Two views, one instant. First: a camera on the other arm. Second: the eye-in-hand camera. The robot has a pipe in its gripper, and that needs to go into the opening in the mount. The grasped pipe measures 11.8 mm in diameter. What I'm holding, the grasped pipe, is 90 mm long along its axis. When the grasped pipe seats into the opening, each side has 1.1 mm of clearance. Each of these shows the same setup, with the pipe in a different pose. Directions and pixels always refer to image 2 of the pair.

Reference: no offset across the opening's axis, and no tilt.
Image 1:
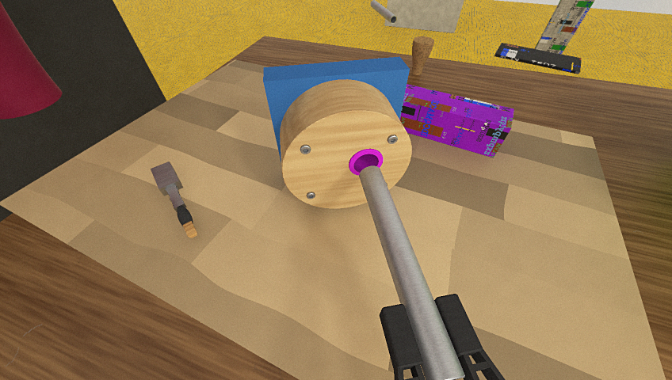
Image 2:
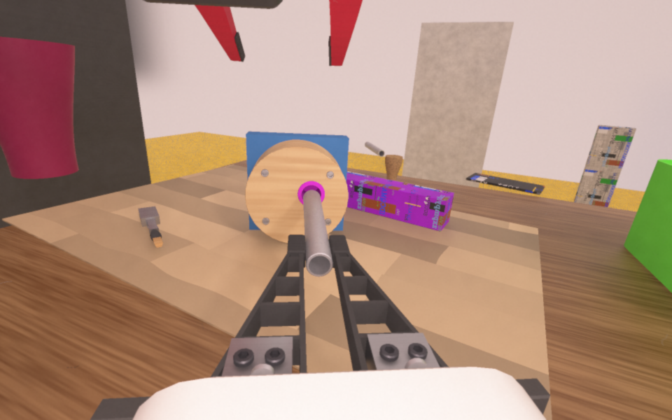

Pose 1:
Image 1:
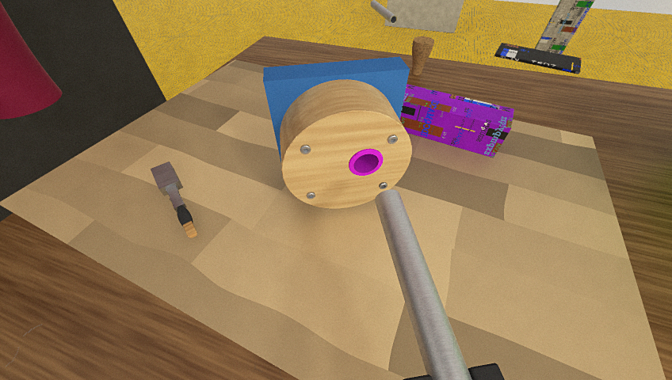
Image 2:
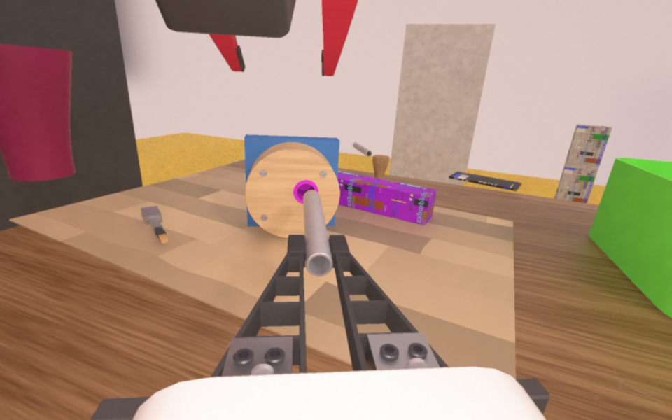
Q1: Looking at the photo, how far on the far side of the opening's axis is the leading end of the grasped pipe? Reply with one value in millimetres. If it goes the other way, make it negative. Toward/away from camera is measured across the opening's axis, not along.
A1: -4.7
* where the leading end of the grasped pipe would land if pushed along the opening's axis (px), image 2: [308, 185]
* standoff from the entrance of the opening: 29.3 mm

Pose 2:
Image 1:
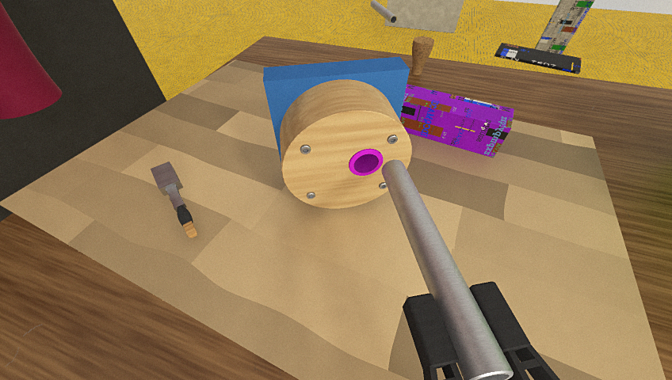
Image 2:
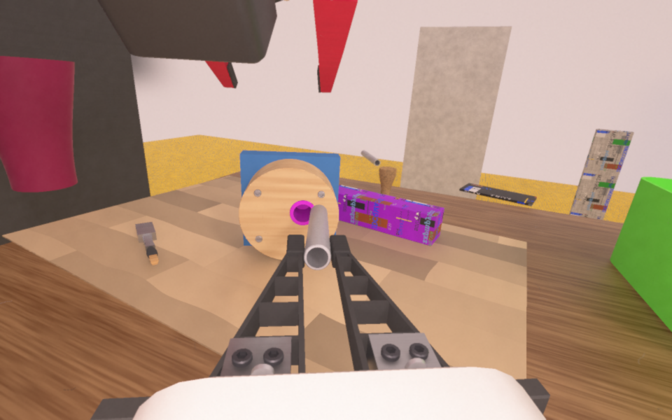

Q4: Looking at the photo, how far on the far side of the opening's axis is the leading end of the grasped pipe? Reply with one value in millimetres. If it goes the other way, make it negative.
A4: -3.6
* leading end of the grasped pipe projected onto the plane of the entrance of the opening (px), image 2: [318, 207]
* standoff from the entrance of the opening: 11.2 mm

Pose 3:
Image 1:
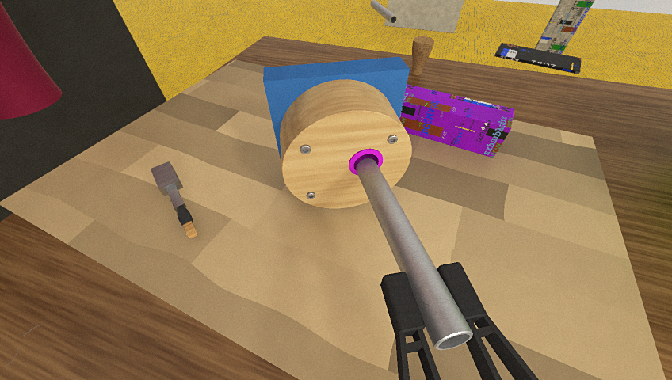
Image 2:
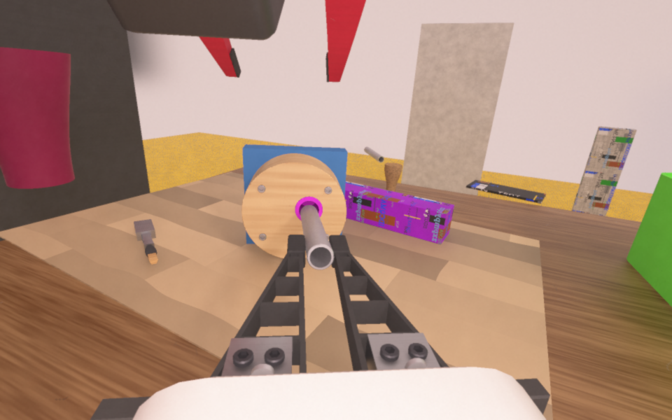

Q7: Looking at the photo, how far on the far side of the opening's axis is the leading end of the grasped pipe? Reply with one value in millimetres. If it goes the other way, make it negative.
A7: 1.8
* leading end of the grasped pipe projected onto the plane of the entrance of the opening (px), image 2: [308, 212]
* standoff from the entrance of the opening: 1.1 mm
